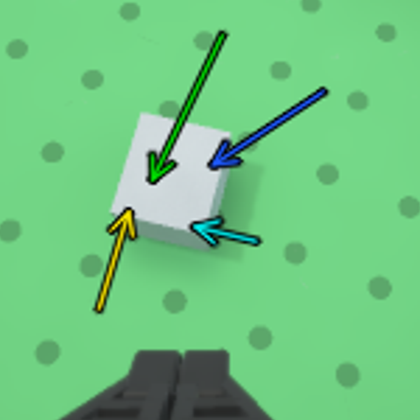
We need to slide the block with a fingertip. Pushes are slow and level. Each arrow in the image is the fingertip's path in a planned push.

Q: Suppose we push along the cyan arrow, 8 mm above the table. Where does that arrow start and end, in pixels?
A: From (256, 241) to (195, 226)

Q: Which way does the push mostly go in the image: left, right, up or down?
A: left

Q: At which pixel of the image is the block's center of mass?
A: (175, 183)

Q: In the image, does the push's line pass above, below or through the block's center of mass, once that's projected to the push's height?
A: Below it

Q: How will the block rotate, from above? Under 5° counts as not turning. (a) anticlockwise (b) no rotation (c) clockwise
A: c
